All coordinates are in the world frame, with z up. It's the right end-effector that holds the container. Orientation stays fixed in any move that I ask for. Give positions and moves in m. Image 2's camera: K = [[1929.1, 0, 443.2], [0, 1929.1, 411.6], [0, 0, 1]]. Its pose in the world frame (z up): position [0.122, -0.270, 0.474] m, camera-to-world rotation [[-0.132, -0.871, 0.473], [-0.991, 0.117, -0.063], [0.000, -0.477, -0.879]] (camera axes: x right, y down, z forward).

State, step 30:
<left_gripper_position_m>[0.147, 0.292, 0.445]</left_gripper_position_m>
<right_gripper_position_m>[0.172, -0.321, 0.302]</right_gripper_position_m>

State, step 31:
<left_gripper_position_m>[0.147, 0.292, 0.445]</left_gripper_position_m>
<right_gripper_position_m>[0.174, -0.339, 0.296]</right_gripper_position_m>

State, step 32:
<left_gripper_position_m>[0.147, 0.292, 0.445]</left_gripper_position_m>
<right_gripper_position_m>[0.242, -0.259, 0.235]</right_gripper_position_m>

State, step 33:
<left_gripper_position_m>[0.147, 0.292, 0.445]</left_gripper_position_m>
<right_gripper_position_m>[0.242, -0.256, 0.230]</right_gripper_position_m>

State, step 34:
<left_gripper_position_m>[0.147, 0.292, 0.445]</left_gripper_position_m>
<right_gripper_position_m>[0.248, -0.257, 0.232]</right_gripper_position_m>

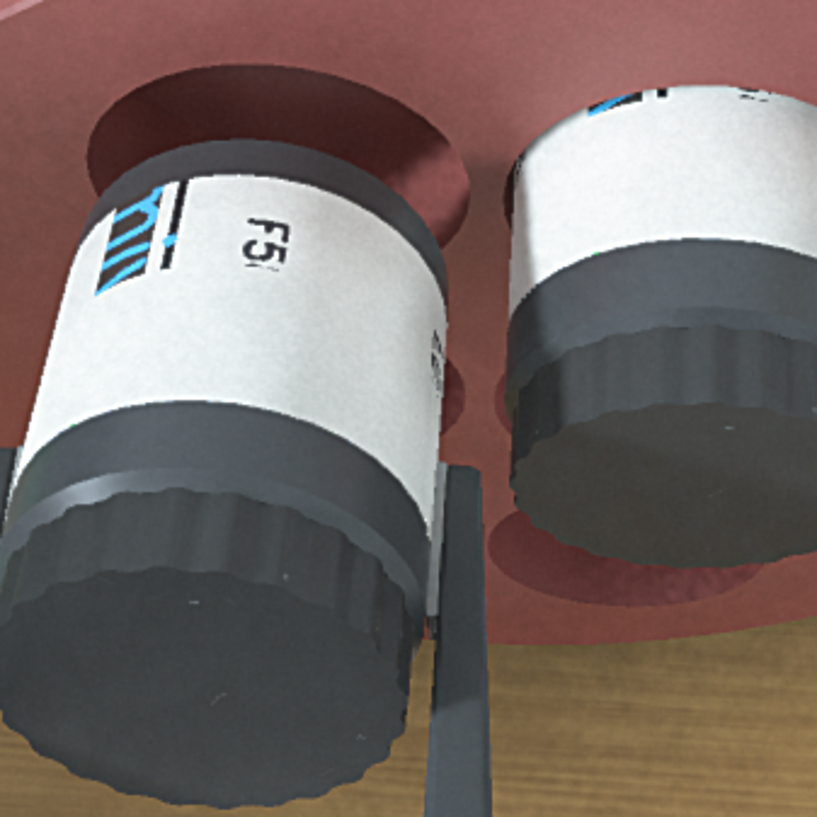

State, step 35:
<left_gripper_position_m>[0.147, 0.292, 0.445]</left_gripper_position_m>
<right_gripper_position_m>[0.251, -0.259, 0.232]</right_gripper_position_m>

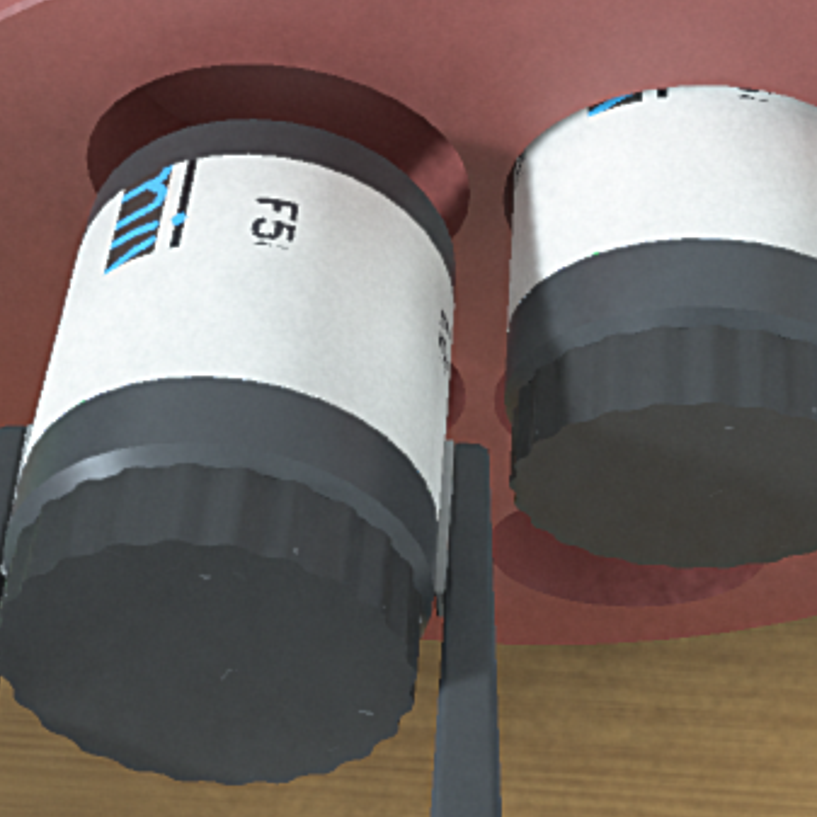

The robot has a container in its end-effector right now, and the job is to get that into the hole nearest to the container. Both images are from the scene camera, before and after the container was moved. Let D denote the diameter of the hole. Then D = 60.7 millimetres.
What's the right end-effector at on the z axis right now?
0.232
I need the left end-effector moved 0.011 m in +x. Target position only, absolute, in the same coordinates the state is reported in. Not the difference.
[0.158, 0.292, 0.445]
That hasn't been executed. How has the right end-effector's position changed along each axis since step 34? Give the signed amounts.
[0.003, -0.002, 0.000]
